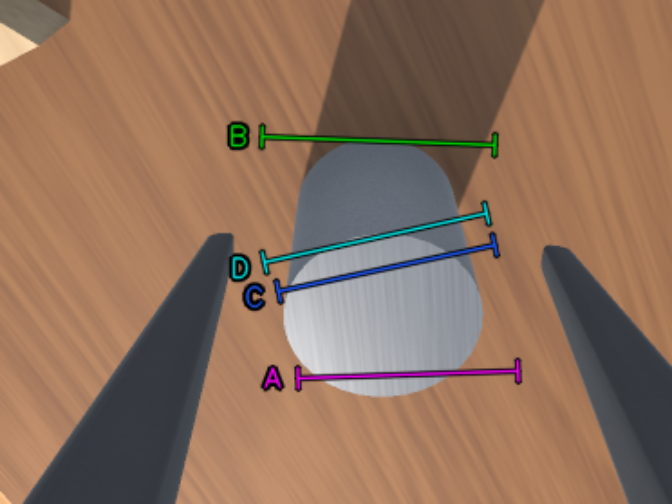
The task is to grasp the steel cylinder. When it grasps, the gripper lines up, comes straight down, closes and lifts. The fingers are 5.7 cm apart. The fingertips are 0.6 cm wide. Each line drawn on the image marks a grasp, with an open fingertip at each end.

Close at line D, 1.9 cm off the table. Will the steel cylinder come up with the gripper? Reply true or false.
true
